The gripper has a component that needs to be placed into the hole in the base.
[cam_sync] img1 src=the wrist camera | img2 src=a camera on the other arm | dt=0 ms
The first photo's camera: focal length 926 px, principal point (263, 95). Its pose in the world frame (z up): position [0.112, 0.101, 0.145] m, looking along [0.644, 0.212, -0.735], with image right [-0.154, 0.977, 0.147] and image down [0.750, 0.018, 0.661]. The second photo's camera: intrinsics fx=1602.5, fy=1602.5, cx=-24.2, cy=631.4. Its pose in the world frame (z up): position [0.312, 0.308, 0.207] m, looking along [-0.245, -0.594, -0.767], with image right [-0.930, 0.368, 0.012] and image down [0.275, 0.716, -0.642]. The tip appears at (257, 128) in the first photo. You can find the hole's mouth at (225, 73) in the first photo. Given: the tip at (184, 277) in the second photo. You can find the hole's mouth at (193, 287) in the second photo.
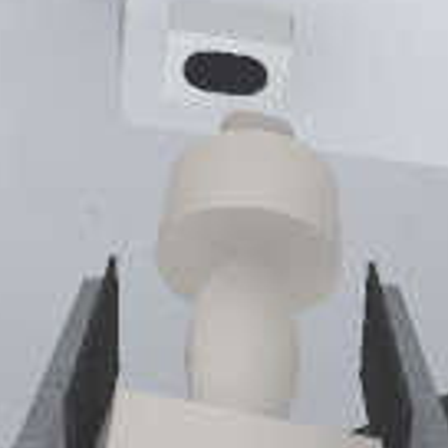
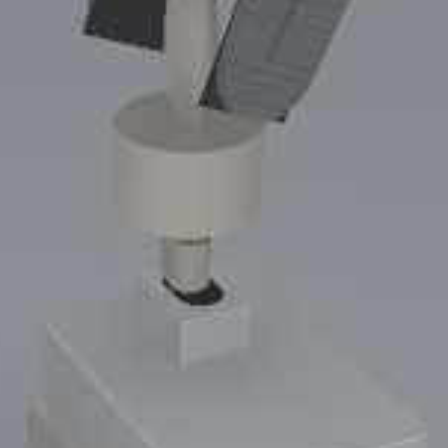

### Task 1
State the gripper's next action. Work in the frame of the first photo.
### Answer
Turn the component 7.9° counterclockwise, as seen from its back end. Shift the component 5 mm left and 5 mm towards the camera. Then guide it straight in.

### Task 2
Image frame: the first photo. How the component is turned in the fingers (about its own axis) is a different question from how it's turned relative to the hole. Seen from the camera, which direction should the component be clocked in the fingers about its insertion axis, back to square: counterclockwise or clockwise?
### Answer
counterclockwise

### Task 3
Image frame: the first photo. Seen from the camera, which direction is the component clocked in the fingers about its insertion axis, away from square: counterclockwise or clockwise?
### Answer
clockwise
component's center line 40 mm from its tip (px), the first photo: (241, 364)
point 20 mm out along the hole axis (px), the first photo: (215, 169)
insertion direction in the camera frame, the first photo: [0.03, -0.65, 0.76]
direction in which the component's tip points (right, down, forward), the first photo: [0.04, -0.65, 0.76]
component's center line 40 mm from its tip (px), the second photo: (191, 23)
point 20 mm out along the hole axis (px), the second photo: (197, 172)
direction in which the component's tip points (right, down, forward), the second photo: [0.06, 0.76, 0.64]
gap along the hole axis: 6 mm
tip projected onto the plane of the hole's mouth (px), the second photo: (183, 309)
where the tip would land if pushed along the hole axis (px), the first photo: (258, 102)

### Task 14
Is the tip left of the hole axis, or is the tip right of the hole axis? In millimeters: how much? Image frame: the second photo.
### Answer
left, 1 mm

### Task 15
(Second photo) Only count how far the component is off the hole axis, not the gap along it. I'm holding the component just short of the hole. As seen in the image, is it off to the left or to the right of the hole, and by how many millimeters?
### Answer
To the left, 1 mm
